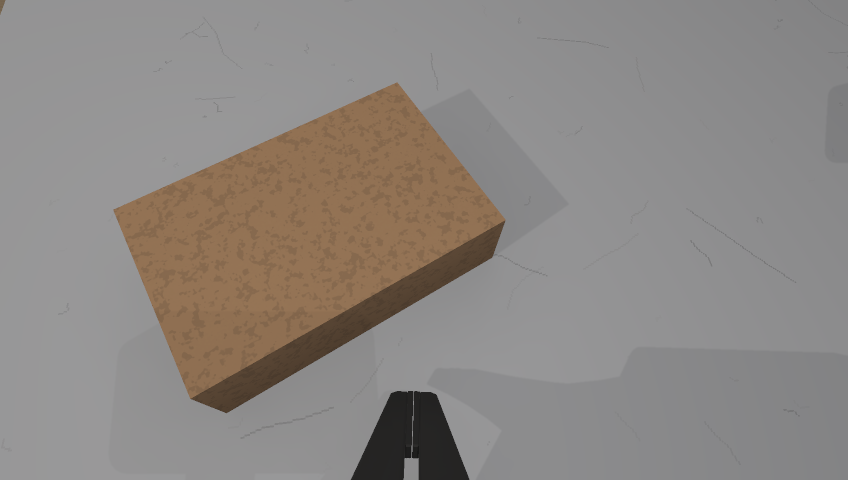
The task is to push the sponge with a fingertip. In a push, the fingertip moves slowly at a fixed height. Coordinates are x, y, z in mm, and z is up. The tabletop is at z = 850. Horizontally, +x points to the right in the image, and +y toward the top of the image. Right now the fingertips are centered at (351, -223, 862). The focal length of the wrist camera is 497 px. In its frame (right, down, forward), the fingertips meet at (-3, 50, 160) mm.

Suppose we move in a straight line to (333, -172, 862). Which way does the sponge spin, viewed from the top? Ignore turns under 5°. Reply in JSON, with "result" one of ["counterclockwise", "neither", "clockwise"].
{"result": "counterclockwise"}
